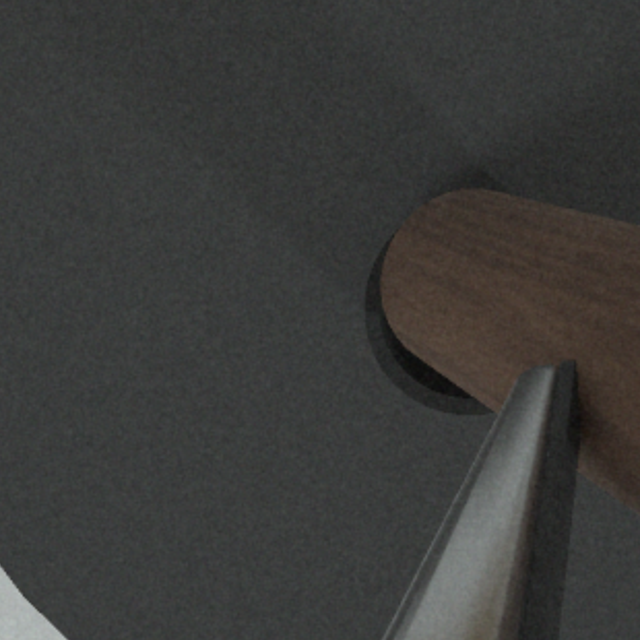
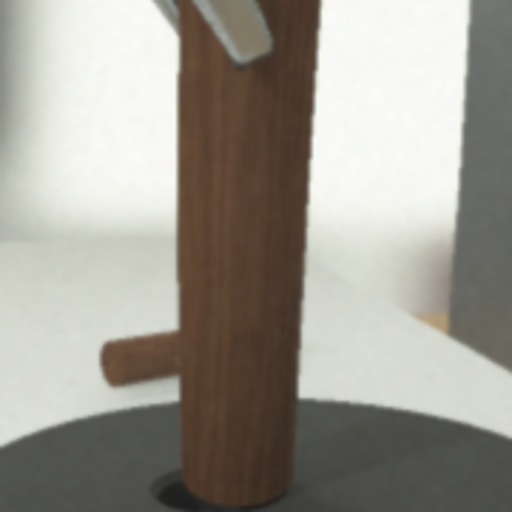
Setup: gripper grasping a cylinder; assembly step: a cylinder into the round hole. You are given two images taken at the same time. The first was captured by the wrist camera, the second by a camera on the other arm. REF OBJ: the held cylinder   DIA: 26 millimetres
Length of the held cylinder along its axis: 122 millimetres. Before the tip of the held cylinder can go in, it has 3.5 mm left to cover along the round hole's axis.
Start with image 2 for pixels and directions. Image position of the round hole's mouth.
(218, 487)
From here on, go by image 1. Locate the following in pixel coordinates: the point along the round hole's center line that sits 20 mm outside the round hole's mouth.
(477, 330)
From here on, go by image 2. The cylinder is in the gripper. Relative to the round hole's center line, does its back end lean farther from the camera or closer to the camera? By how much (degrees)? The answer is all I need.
Closer, 15.1 degrees
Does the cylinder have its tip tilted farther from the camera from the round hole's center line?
Yes
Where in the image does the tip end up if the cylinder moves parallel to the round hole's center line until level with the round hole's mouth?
(237, 486)
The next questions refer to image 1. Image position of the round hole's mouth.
(475, 304)
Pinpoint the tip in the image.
(469, 278)
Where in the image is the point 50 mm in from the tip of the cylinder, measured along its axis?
(589, 332)
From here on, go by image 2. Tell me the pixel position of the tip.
(237, 472)
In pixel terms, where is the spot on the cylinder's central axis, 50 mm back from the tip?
(241, 271)
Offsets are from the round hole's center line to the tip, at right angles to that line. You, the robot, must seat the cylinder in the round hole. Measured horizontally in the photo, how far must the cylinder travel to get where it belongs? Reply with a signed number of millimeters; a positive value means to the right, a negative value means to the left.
-4.4 mm
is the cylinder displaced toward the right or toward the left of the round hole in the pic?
toward the right
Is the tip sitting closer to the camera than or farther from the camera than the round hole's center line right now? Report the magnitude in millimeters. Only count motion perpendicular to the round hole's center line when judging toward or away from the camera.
Farther, 0.6 mm
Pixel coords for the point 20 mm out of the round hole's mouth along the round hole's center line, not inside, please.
(218, 404)
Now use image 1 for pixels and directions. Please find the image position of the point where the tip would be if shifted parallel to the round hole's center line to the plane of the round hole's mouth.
(469, 274)
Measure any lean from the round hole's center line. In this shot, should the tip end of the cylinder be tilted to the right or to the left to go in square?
It should be tilted to the right.
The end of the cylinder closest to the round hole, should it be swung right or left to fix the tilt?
It should be swung right.
